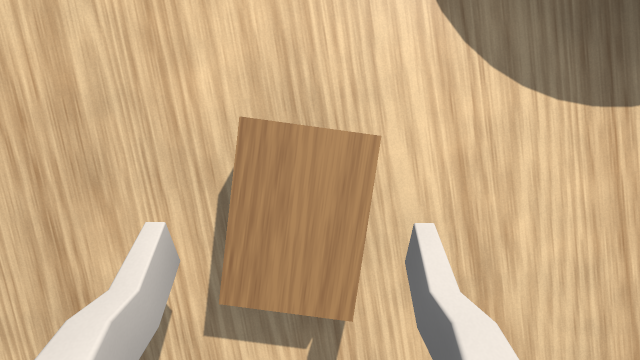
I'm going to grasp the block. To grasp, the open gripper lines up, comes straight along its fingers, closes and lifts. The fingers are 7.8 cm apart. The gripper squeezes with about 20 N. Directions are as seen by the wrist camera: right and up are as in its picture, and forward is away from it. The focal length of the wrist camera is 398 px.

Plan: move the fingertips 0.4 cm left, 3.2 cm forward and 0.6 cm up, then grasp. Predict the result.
It's held firmly, and lifts cleanly.

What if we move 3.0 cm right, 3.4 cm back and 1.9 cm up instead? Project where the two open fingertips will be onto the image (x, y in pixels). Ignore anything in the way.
(244, 187) and (563, 188)

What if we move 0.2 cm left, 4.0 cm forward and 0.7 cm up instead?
(203, 212) and (384, 212)

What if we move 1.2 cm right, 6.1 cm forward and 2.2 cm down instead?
(243, 268) and (404, 269)

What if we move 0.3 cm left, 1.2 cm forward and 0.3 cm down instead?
(178, 247) and (394, 248)
